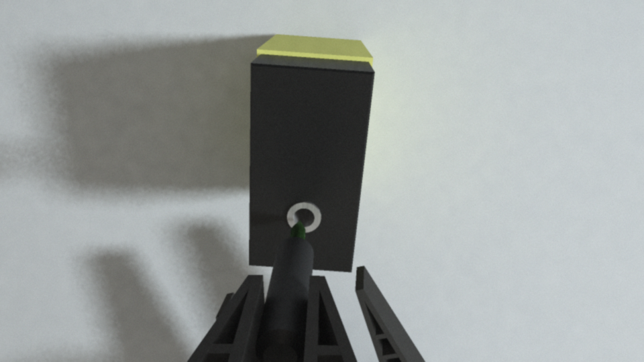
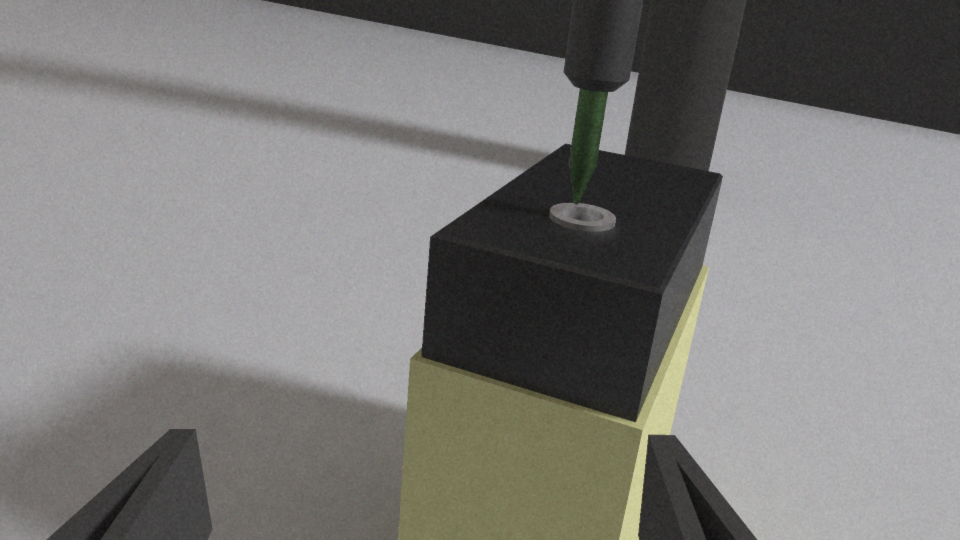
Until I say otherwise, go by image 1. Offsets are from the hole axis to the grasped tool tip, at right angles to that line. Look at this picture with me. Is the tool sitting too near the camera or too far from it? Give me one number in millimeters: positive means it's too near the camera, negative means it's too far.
-0.6 mm
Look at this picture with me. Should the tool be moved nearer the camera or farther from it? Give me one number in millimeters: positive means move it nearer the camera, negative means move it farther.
+0.6 mm
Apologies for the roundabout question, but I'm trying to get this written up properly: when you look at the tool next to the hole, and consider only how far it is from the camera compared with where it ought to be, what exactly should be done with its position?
Move it closer to the camera
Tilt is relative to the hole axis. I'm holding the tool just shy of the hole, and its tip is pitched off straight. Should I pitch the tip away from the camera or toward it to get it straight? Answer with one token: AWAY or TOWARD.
TOWARD
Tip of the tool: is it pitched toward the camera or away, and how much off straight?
Away, 2°
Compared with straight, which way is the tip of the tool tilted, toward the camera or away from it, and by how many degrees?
Away from the camera, 2°
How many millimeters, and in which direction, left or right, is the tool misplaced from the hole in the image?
1.3 mm, left
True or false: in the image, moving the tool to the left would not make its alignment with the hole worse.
False
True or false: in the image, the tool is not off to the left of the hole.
False
